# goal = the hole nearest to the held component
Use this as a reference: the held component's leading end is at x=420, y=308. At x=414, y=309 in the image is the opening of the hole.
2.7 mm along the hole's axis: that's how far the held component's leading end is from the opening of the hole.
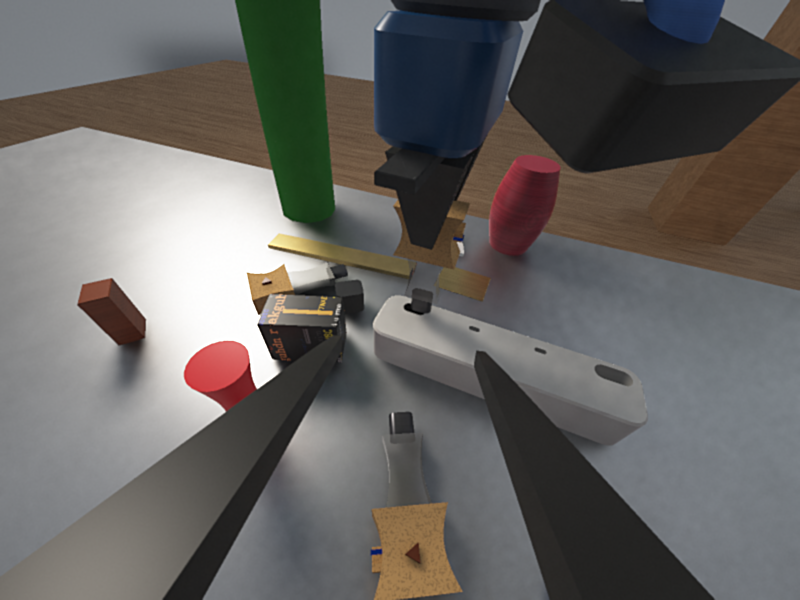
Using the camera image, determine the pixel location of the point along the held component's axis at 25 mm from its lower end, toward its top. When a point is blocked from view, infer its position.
x=423, y=287

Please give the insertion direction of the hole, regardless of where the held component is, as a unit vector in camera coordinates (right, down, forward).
[-0.05, 0.70, 0.71]

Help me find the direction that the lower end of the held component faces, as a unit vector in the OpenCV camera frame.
[-0.02, 0.70, 0.72]

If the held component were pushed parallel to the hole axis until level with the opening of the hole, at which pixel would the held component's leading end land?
x=420, y=311

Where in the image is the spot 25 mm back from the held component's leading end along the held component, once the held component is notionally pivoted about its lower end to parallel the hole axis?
x=424, y=287

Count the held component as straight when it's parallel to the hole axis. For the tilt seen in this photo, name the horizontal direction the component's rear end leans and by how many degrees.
Left, 2°

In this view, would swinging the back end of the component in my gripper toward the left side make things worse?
Yes

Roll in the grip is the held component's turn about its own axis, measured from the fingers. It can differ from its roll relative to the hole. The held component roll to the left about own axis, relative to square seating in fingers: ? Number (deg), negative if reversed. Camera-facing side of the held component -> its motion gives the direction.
-3

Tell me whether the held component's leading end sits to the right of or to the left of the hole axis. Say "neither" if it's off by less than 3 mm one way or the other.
right

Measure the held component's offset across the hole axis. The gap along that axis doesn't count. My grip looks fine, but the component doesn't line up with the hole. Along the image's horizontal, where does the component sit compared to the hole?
To the right of it.

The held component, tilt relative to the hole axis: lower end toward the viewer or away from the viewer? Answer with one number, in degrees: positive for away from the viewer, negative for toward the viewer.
0
